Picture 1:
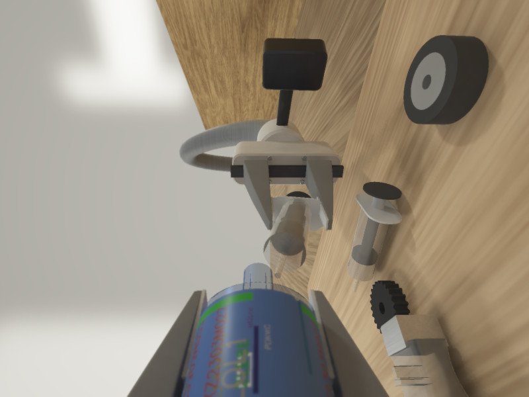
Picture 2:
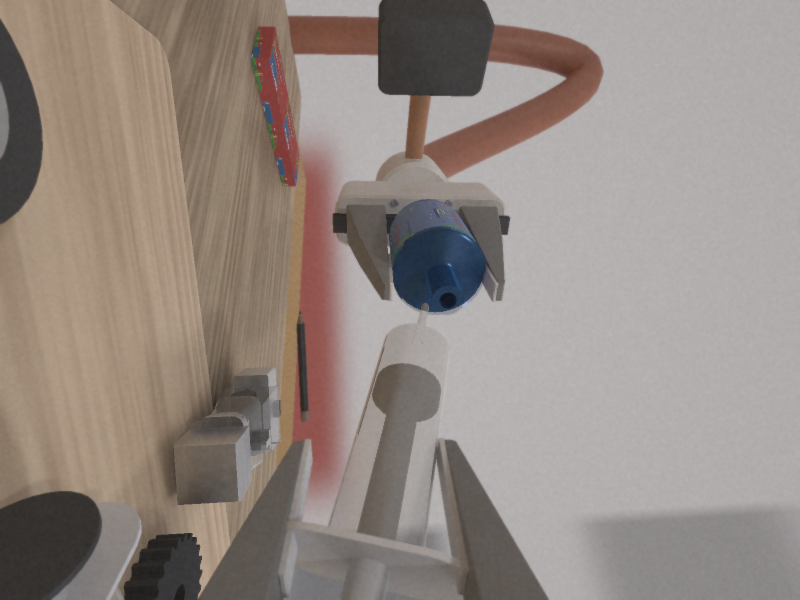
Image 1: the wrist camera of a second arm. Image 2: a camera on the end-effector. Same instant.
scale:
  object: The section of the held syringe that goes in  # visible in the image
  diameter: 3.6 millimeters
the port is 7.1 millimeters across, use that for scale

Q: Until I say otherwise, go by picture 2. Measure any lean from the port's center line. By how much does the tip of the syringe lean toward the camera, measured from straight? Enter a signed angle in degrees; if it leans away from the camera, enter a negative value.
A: 8°

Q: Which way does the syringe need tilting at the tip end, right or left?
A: Left

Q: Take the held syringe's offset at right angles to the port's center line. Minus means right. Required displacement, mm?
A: -9.1 mm

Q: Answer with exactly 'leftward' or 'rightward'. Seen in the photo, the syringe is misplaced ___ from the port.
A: leftward
